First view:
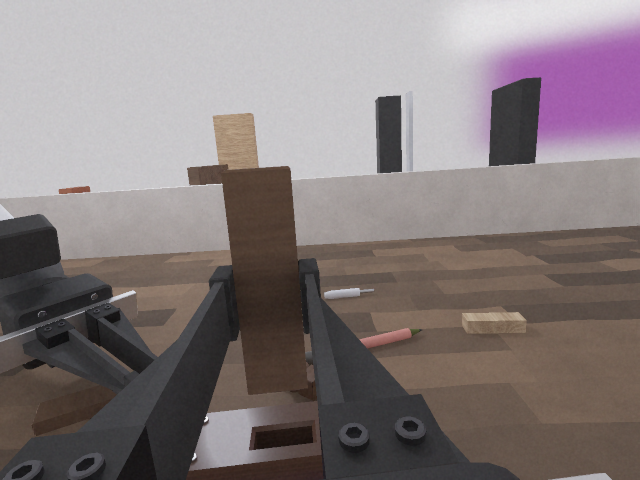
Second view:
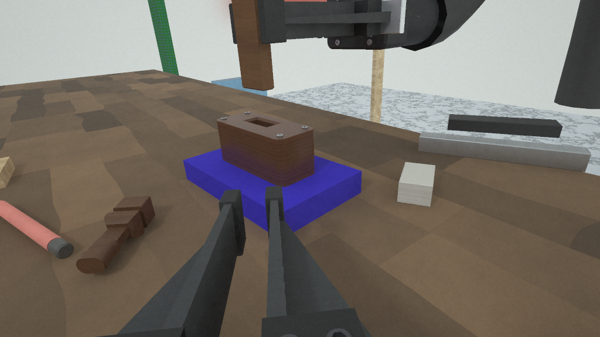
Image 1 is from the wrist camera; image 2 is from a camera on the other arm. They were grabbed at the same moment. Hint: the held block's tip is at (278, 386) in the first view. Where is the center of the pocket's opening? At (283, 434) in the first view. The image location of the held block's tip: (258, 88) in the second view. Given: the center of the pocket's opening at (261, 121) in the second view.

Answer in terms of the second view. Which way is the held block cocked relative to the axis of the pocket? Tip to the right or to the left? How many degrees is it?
Right, 0.4 deg

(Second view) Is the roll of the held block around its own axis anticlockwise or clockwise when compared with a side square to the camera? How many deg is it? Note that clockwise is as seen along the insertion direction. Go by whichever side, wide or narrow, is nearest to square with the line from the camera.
Anticlockwise, 35.4 deg
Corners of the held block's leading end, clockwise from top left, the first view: (252, 383), (305, 378), (305, 389), (250, 394)
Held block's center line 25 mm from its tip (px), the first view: (273, 331)
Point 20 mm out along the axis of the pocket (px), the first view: (279, 393)
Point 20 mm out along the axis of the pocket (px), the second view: (258, 93)
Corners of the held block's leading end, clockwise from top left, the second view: (244, 88), (252, 86), (272, 89), (263, 91)
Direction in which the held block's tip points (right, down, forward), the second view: [0.05, 0.91, 0.41]
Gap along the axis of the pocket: 23 mm
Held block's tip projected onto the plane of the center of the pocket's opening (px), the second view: (261, 121)
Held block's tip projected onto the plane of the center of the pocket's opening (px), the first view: (283, 434)
